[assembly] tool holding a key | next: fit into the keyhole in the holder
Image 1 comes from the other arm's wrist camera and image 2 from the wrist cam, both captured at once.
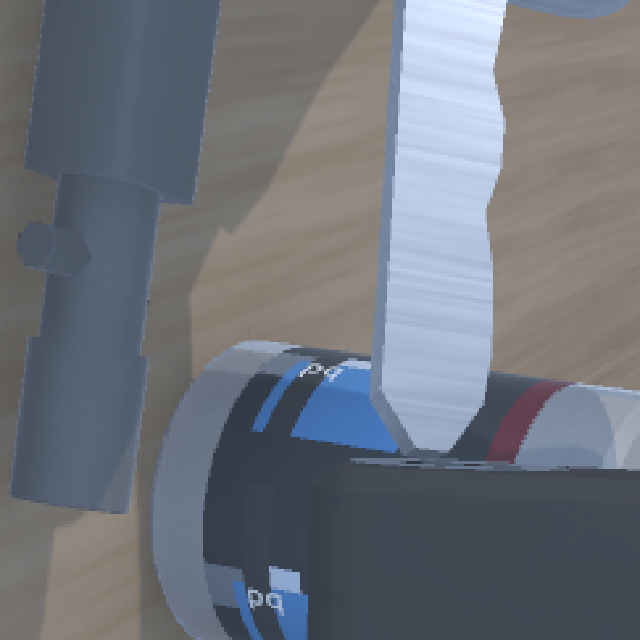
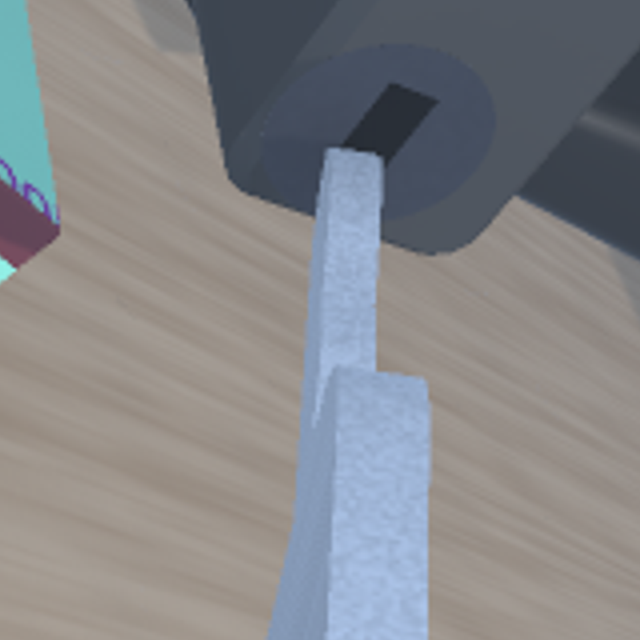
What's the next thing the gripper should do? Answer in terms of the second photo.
Tilt the key's tail end 10° to the right and 10° further from the camera, pivoting on its tip. Turn it 22° clockwise, as seen from its tail end. Move the key 2 mm to the right and 1 mm nearer to the camera. Then slide it straight in.
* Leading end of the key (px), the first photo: (425, 454)
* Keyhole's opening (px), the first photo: (459, 465)
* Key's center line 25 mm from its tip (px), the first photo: (451, 28)
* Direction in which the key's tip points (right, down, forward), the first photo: [-0.05, 1.00, -0.08]
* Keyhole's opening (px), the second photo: (378, 136)
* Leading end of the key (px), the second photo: (348, 165)
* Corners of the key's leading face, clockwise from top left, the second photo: (327, 146), (376, 154), (369, 184), (321, 176)
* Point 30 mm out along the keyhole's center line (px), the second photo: (497, 594)
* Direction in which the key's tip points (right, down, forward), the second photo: [0.03, -0.67, 0.74]
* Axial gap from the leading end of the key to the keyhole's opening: 1 mm
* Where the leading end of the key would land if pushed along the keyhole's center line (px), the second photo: (347, 158)
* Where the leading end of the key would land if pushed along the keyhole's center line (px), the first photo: (425, 463)
